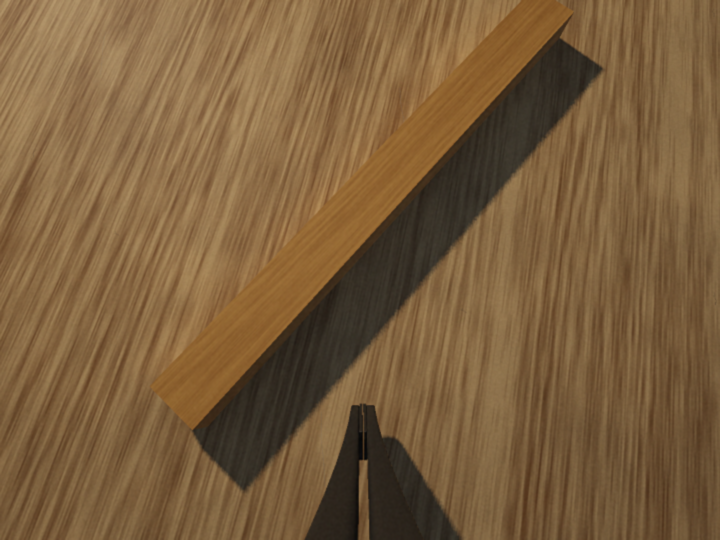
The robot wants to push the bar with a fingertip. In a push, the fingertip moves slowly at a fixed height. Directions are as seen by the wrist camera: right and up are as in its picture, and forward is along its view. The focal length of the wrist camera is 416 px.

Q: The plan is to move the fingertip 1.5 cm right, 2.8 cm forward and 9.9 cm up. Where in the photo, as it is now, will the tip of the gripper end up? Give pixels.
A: (395, 176)

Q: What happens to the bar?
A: It slides along with almost no turn.
